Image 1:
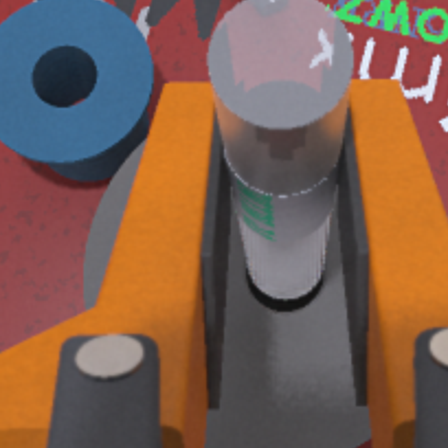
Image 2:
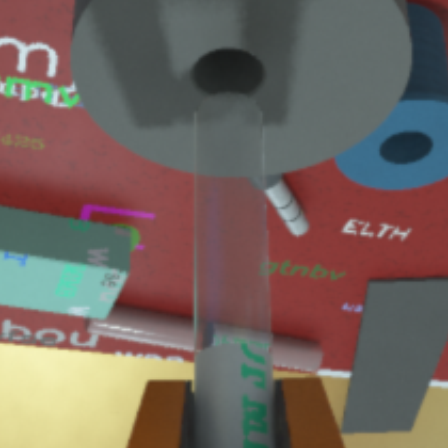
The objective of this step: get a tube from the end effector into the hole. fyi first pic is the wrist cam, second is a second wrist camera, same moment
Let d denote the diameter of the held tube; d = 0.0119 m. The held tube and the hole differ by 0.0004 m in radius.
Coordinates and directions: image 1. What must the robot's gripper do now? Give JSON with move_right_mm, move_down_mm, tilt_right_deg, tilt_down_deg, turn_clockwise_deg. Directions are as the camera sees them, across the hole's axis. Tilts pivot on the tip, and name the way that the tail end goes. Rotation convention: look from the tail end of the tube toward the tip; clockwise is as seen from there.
{"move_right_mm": -0.1, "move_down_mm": 0.2, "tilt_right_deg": 0, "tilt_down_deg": 0, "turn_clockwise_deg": 0}

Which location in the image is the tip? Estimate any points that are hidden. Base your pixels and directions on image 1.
(285, 261)

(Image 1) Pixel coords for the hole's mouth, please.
(285, 271)

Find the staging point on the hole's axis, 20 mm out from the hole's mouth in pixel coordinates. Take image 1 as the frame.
(284, 248)

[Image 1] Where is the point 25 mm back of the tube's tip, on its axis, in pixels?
(284, 229)

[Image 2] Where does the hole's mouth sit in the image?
(228, 75)

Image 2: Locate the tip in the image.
(228, 113)

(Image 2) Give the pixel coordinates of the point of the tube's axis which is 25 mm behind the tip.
(230, 234)

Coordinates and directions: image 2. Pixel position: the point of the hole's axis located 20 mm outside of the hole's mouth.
(230, 167)

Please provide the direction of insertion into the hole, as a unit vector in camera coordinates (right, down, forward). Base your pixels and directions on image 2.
[-0.02, -0.90, 0.43]

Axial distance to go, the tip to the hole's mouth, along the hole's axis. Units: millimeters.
8 mm

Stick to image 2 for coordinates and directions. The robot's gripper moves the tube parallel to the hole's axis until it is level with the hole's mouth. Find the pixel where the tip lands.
(227, 76)

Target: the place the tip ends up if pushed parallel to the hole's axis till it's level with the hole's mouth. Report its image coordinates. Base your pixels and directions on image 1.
(285, 270)

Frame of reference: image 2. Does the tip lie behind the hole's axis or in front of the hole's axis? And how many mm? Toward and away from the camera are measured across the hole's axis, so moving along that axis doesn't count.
0 mm
